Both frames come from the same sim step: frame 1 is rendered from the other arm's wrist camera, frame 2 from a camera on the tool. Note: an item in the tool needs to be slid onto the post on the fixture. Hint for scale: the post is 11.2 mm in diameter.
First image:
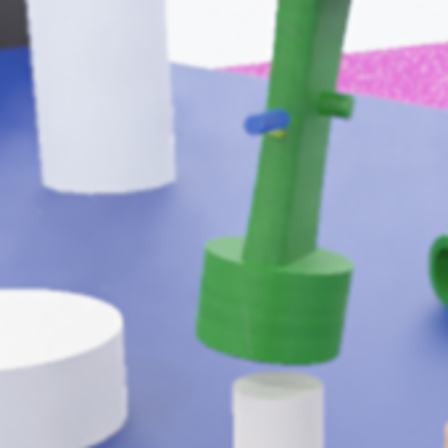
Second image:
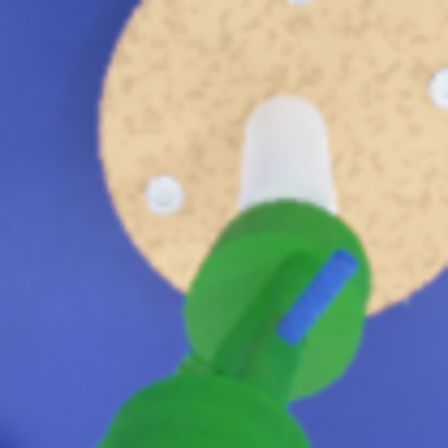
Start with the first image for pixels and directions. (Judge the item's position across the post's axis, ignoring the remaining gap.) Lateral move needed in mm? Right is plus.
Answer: 1.2 mm
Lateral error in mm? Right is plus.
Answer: -1.2 mm
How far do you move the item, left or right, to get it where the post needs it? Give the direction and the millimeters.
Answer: 1.2 mm right
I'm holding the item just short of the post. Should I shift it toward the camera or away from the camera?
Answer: I should shift it toward the camera.
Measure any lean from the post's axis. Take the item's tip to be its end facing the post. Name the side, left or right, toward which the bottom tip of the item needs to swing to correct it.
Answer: right
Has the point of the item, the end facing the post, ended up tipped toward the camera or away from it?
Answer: Toward the camera
